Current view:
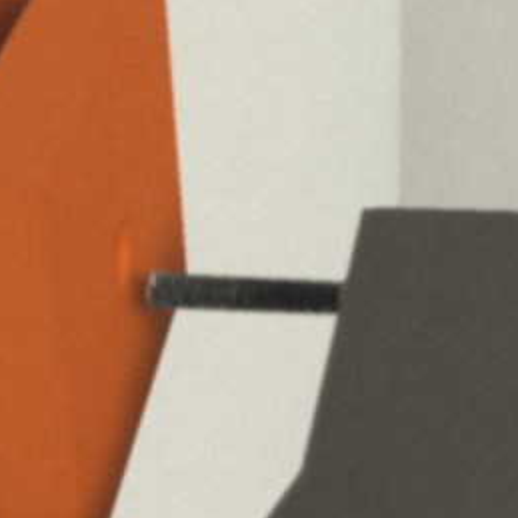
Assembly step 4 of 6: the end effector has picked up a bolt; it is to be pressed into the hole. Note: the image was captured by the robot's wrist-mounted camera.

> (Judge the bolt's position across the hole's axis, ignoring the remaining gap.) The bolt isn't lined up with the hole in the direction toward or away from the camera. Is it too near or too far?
Too far
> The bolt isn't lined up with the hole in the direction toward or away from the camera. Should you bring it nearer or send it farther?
Nearer
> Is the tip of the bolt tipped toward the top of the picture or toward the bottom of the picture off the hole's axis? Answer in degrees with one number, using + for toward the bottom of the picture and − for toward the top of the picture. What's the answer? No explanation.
0
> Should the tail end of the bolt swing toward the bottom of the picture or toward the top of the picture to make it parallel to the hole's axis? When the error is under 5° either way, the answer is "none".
none
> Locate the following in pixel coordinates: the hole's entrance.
[121, 255]
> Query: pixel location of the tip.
[150, 290]
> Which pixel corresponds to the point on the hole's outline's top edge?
[122, 226]
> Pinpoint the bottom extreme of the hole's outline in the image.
[120, 284]
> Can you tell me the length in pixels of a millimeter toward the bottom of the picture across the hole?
13.7
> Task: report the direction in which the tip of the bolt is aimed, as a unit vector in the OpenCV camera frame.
[-1.00, -0.04, 0.01]
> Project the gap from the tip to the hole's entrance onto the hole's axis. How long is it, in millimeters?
1.4 mm
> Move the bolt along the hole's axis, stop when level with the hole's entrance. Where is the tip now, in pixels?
[131, 289]
